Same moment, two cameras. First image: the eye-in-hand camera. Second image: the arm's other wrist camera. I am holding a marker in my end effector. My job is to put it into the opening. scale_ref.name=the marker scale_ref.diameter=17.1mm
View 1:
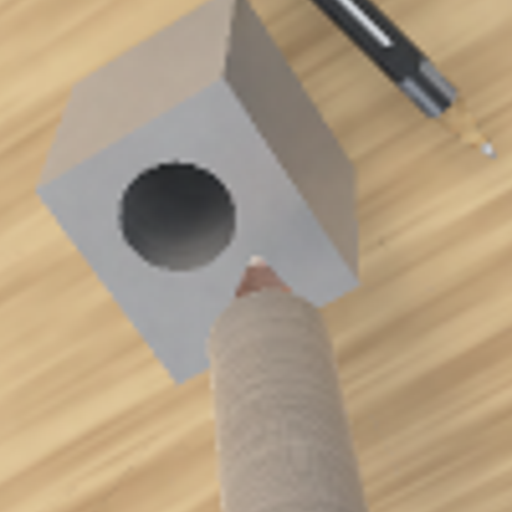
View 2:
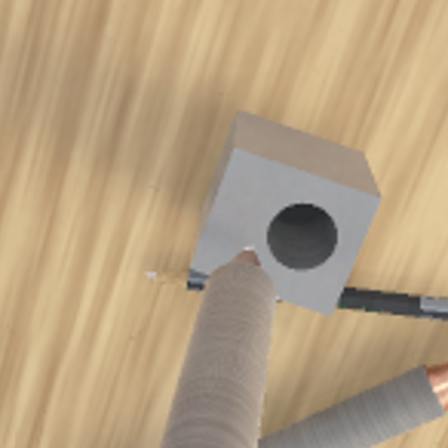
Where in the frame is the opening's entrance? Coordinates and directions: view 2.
(302, 237)

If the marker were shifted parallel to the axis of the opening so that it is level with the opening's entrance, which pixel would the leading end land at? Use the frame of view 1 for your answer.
(256, 256)

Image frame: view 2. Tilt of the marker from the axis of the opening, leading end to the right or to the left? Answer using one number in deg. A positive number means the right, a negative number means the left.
4

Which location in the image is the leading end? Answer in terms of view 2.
(249, 248)

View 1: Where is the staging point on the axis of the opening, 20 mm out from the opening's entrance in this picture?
(167, 273)

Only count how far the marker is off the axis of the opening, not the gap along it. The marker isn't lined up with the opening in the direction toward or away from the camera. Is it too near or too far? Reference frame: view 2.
Too far

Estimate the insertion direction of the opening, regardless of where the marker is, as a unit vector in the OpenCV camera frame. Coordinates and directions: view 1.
[0.03, -0.50, 0.87]

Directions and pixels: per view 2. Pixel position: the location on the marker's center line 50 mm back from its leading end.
(231, 336)

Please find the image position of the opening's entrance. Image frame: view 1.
(177, 217)

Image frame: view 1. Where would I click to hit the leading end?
(256, 259)

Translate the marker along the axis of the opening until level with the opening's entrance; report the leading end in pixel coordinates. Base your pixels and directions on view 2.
(249, 246)

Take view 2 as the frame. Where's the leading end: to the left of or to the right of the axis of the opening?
Left

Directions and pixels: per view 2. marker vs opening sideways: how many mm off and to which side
13.4 mm, left

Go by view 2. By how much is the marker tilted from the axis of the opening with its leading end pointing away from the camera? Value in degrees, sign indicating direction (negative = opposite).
-3

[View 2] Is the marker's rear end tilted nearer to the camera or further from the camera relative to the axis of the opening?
Further

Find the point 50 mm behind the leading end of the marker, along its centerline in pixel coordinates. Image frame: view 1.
(280, 419)

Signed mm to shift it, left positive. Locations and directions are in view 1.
12.7 mm
